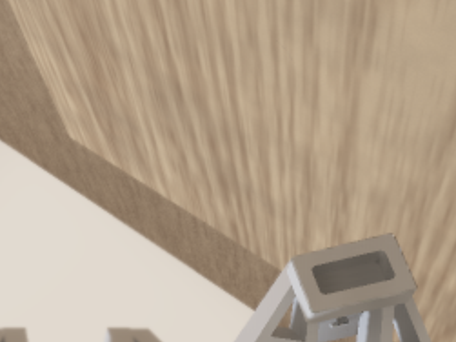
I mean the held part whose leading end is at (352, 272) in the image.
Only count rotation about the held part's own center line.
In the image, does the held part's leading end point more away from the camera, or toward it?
toward
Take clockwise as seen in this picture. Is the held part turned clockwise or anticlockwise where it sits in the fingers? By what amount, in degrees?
22° anticlockwise
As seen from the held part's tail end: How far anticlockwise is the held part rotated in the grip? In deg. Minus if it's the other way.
-22
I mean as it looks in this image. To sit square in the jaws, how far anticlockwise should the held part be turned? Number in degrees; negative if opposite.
-22
